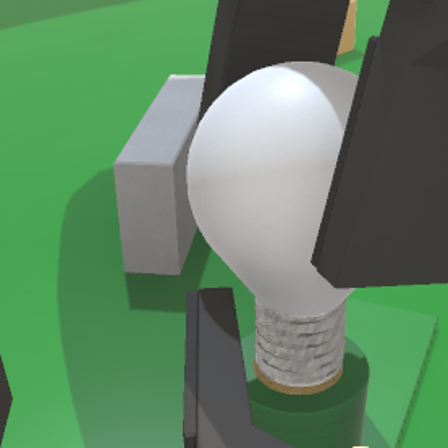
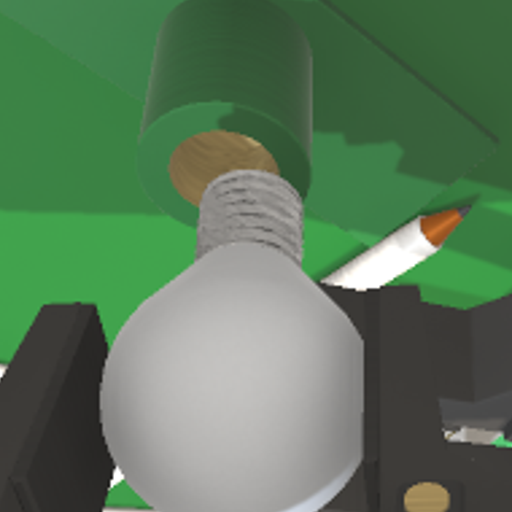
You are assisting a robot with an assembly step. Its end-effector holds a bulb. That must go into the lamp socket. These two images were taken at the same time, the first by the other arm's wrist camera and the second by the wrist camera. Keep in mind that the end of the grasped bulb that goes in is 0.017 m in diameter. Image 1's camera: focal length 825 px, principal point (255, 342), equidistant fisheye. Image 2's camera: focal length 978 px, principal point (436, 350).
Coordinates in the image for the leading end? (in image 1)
(299, 359)
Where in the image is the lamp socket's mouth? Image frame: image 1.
(298, 364)
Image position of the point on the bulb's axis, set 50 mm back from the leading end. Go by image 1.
(302, 114)
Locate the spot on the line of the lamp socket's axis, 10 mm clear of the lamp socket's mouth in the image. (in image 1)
(299, 324)
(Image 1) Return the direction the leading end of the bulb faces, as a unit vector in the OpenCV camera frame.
[0.02, 0.78, 0.63]
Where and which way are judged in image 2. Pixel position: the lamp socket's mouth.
(224, 174)
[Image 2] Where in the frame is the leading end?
(252, 205)
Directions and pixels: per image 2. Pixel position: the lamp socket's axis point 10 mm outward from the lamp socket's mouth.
(220, 215)
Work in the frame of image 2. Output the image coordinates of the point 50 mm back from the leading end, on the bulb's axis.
(237, 468)
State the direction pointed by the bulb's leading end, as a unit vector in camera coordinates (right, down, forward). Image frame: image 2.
[-0.08, -0.79, 0.61]
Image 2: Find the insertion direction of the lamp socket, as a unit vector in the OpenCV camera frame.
[-0.07, -0.78, 0.62]
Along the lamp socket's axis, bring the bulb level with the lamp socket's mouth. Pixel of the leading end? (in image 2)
(253, 182)
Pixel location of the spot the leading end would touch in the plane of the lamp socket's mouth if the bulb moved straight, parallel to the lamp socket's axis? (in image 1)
(298, 381)
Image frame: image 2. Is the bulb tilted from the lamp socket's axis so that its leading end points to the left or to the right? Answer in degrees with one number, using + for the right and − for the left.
0
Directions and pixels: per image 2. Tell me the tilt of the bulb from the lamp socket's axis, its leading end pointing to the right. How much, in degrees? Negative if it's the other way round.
0
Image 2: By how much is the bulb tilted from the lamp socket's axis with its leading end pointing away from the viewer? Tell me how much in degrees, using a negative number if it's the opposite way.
-1
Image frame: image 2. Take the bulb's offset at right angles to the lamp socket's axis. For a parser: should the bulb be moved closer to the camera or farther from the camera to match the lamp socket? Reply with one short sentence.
It should be moved closer to the camera.
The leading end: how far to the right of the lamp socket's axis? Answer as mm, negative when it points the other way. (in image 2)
5
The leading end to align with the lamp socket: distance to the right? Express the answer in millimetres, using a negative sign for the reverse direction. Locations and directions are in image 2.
-5
